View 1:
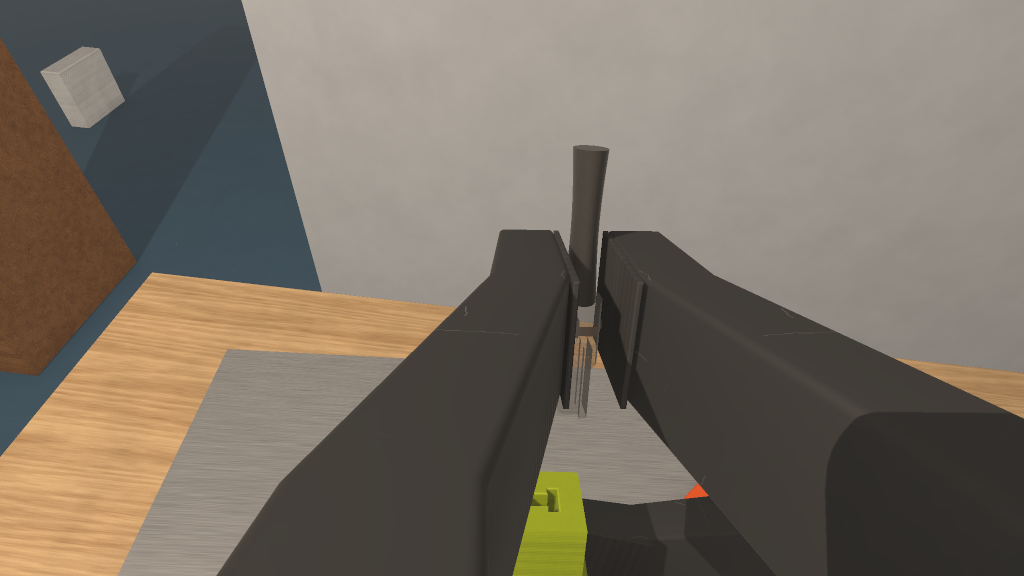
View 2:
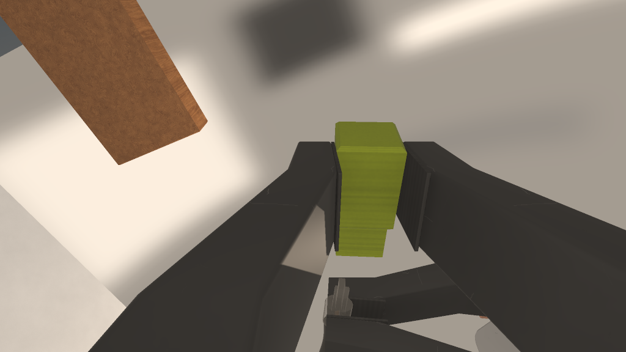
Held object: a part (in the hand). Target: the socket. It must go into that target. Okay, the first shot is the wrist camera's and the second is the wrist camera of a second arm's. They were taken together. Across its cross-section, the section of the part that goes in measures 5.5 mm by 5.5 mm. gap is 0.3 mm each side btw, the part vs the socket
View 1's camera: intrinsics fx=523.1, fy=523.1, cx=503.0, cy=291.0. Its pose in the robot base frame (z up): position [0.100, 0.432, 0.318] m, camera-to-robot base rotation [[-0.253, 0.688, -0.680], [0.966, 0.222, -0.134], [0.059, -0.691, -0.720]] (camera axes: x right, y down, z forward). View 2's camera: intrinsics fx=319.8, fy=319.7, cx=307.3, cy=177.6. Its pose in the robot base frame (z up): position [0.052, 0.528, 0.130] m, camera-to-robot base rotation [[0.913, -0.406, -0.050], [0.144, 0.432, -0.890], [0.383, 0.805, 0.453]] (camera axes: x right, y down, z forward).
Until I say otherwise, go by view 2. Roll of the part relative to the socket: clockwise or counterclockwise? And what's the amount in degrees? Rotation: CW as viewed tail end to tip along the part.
Counterclockwise, 2.4°
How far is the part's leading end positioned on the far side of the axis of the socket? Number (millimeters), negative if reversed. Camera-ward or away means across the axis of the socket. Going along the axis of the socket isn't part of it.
-5.2
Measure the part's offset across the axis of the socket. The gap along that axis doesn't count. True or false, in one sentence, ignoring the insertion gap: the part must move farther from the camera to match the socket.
True, it must move farther from the camera.
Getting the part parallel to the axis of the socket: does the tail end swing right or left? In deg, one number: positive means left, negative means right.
-3.6
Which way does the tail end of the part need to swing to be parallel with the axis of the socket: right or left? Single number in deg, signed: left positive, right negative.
-3.6
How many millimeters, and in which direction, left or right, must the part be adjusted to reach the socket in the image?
4.2 mm, right
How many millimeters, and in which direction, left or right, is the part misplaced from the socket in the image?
4.2 mm, left
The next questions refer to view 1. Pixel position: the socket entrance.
(543, 499)
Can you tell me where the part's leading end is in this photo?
(570, 411)
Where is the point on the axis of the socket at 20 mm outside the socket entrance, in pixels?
(549, 421)
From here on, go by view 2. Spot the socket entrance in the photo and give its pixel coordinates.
(357, 240)
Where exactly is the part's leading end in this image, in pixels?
(342, 283)
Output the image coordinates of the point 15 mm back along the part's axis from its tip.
(338, 306)
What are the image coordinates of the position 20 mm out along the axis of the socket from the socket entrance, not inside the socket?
(353, 276)
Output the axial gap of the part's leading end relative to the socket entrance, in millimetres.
19.1 mm
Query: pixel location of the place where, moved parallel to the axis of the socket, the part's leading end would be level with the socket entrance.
(344, 248)
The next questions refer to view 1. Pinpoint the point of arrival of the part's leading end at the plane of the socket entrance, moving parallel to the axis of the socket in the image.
(563, 482)
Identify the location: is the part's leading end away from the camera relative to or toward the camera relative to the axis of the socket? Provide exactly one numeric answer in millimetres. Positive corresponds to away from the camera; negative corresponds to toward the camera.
5.4
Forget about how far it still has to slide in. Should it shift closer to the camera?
Yes
